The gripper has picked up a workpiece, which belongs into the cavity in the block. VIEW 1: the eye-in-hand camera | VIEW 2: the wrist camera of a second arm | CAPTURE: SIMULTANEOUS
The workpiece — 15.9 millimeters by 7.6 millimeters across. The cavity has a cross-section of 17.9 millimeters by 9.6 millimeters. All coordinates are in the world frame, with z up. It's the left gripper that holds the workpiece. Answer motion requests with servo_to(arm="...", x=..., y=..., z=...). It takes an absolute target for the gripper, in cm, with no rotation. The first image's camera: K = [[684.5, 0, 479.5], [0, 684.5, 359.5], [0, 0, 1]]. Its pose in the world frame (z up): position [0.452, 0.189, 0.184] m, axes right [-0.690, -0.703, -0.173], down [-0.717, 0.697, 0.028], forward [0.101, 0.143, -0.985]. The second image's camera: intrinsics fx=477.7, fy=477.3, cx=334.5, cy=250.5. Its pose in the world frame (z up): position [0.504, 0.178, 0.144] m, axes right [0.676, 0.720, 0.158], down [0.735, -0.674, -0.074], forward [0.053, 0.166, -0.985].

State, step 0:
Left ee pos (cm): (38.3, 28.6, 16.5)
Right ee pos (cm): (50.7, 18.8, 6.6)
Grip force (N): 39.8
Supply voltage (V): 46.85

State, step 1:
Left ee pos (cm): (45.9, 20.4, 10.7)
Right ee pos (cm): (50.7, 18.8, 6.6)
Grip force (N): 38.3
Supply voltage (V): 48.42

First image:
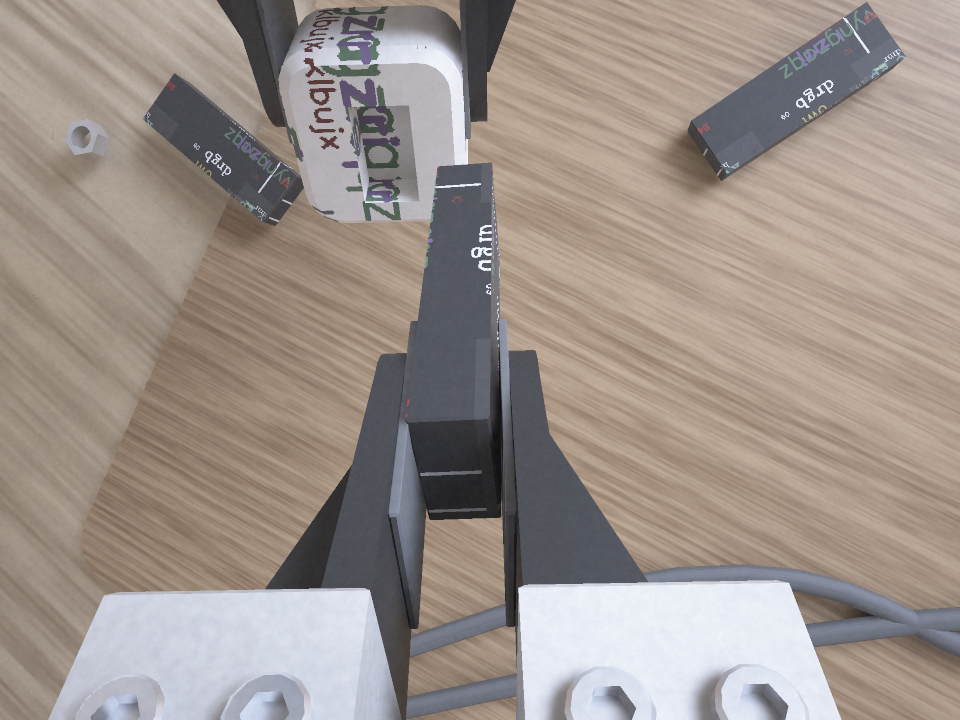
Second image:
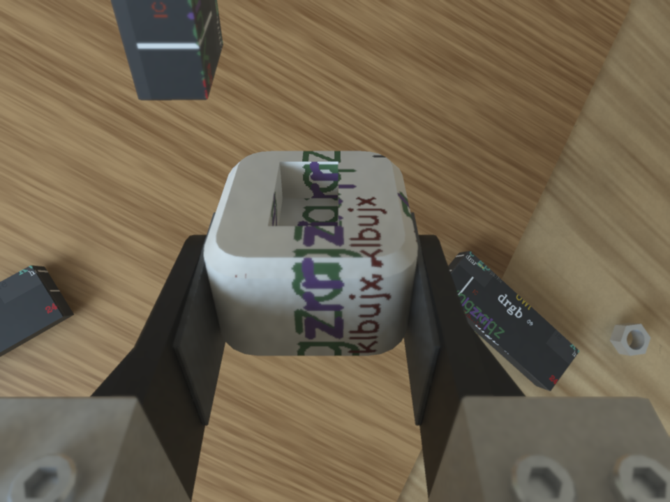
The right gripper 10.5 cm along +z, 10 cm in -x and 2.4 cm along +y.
servo_to(arm="right", x=40.7, y=21.2, z=17.1)
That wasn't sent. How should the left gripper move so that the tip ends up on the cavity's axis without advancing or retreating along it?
servo_to(arm="left", x=46.8, y=21.5, z=10.8)
